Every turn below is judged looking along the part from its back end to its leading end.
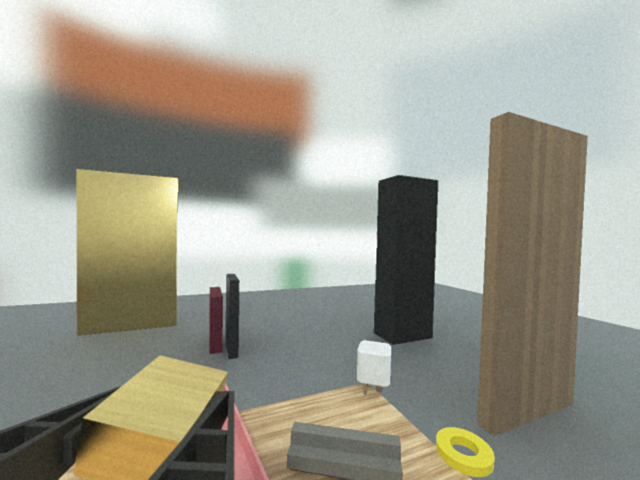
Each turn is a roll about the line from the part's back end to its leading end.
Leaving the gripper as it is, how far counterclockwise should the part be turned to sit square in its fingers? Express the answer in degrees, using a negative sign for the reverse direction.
12
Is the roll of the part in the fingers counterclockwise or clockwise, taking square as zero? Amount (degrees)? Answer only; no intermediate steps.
12° clockwise
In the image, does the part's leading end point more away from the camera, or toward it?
Away
